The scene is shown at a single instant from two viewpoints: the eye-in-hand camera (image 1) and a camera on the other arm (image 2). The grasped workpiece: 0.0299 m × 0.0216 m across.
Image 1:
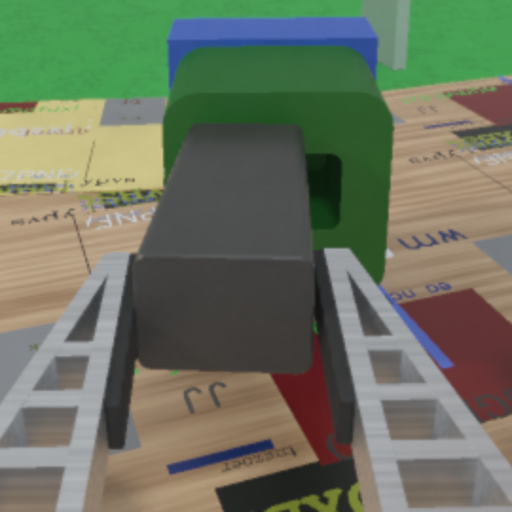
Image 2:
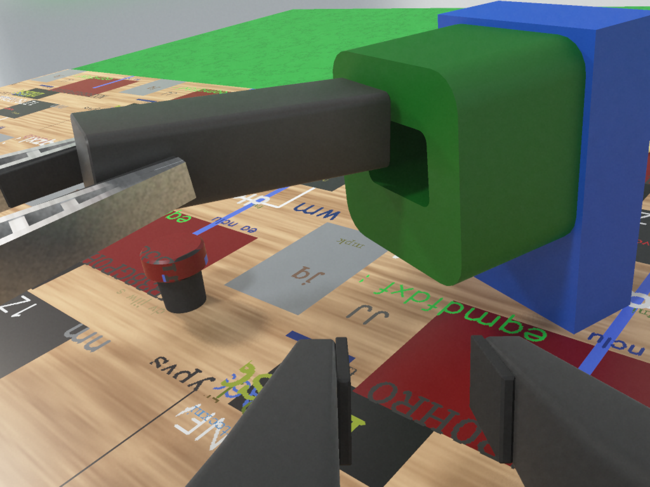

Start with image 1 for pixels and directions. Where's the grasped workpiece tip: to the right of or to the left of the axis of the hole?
Left
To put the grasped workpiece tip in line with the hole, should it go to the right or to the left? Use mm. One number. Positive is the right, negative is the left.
9.6
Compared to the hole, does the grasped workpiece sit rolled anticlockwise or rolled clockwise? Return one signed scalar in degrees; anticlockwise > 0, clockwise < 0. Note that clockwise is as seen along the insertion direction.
0
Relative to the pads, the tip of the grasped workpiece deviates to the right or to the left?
Right
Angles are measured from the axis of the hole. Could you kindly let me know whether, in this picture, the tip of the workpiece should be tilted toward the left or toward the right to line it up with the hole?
The tip should be tilted toward the left.
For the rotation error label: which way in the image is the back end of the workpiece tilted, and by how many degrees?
Left, 2°
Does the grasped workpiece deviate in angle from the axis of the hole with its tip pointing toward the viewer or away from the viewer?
Away
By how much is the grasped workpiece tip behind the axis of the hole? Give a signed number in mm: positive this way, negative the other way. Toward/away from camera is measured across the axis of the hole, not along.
-10.7
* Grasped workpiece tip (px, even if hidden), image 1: [245, 162]
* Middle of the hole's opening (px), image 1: [283, 192]
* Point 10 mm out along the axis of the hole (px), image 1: [285, 209]
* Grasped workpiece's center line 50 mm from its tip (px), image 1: [234, 242]
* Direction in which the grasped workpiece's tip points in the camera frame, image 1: [0.07, -0.26, 0.96]
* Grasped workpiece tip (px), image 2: [364, 120]
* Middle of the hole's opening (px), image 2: [395, 158]
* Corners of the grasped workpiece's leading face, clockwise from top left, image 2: [340, 77], [390, 93], [390, 167], [341, 143]
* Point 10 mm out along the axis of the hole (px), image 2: [366, 168]
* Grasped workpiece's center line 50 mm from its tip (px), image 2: [200, 147]
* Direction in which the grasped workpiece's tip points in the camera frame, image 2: [0.89, -0.22, 0.40]
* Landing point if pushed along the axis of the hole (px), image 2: [373, 118]
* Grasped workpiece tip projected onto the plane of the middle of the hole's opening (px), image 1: [245, 158]
